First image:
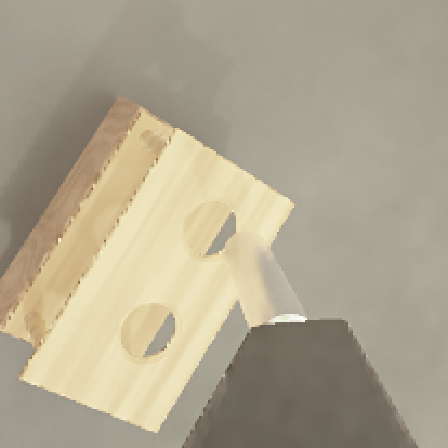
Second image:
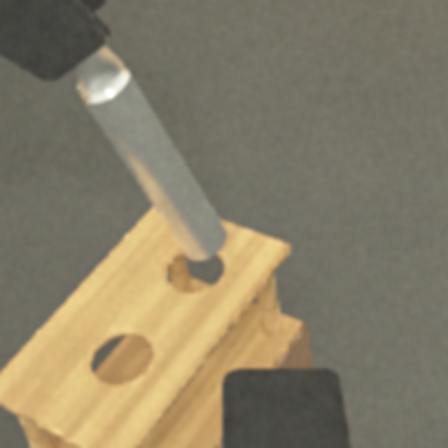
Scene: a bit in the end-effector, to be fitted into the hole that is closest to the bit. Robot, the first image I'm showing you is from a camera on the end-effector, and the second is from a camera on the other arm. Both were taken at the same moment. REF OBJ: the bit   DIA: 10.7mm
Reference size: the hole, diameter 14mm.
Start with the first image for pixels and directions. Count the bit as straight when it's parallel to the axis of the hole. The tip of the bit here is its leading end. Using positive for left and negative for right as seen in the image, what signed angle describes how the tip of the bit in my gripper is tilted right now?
-16°

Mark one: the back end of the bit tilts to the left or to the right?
left

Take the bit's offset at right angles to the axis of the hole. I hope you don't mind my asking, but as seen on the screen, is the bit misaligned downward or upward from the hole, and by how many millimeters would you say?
Downward, 3.0 mm

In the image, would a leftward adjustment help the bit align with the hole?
Yes
